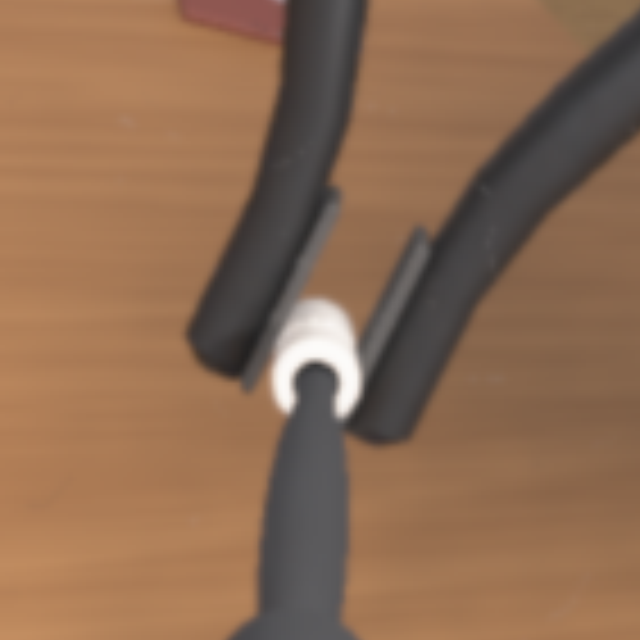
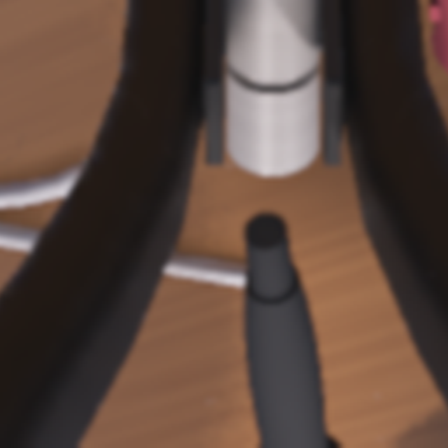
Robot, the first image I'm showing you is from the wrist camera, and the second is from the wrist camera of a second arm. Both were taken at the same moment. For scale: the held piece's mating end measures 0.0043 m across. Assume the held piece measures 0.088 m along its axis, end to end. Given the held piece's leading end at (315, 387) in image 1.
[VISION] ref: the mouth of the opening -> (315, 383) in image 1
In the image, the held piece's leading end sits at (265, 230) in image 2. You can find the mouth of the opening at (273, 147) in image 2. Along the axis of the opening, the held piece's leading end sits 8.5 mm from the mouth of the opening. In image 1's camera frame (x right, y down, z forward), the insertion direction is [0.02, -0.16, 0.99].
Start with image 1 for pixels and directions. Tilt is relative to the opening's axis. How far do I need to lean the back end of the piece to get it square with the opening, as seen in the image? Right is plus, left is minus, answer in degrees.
3°
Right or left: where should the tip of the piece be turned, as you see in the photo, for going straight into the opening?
left
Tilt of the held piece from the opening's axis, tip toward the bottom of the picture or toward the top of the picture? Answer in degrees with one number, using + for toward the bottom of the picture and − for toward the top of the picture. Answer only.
-16
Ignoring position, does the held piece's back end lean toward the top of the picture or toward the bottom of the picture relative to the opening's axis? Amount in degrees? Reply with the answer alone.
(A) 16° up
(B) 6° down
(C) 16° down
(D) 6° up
C
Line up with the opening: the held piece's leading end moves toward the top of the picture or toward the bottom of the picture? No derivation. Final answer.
down
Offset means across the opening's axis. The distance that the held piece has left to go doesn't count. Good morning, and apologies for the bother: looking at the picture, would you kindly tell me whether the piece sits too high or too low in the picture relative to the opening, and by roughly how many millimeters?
Too high, by 1.4 mm
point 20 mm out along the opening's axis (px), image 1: (318, 431)
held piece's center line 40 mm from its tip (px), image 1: (298, 625)
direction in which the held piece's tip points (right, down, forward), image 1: [0.06, -0.43, 0.90]
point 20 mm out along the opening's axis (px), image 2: (272, 316)
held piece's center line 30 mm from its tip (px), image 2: (288, 398)
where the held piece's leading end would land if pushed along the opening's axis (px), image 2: (265, 156)
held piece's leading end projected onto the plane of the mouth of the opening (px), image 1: (315, 369)
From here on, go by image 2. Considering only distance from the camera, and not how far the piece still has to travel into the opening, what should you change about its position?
Move it farther from the camera
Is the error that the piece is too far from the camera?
No
